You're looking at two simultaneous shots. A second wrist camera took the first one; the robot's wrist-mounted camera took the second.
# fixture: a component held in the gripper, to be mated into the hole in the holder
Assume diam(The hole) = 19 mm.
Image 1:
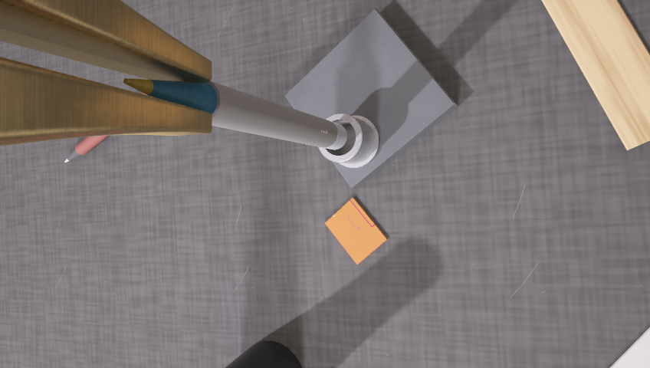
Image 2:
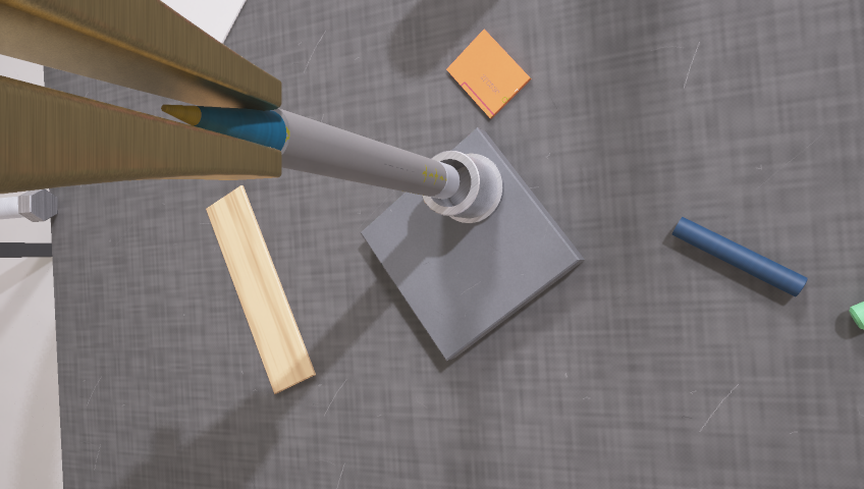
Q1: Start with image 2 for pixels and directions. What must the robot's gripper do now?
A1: It's lined up and straight, so push it straight in.
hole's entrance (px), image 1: [338, 137]
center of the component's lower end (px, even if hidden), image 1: [335, 136]
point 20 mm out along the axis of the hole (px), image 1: [323, 133]
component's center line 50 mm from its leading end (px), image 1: [289, 124]
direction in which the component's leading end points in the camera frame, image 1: [0.41, 0.00, 0.91]
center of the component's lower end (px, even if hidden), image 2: [444, 181]
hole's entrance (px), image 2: [448, 183]
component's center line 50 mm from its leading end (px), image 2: [383, 165]
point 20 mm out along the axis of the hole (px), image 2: [427, 177]
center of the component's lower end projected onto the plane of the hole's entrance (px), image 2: [448, 182]
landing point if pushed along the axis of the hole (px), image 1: [338, 137]

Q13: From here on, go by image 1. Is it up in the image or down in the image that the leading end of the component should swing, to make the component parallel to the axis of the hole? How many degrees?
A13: 0°

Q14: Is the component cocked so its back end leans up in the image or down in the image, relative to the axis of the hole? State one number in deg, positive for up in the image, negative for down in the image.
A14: 0
